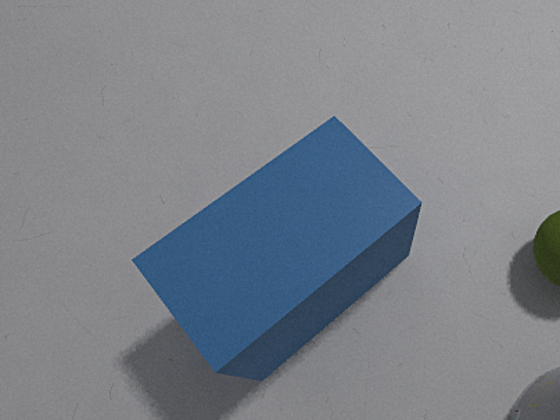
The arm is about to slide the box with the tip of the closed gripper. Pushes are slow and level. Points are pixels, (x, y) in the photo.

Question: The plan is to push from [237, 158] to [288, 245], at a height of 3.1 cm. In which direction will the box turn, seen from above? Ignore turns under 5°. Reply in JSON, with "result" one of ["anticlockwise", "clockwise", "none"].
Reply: {"result": "none"}
